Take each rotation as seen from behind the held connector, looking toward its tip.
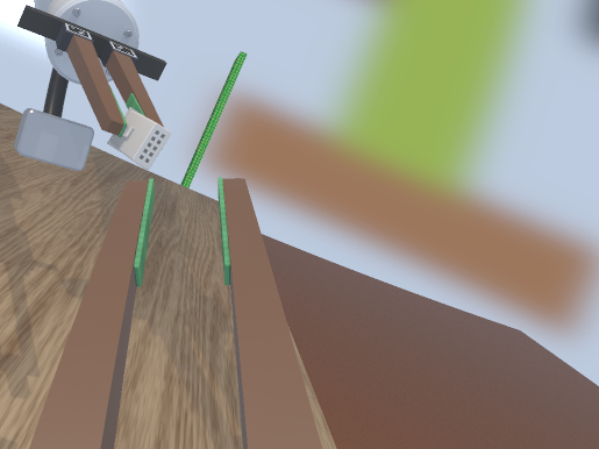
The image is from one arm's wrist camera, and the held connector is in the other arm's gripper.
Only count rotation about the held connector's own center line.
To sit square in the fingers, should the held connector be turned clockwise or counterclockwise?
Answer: clockwise

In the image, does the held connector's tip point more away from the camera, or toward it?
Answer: toward
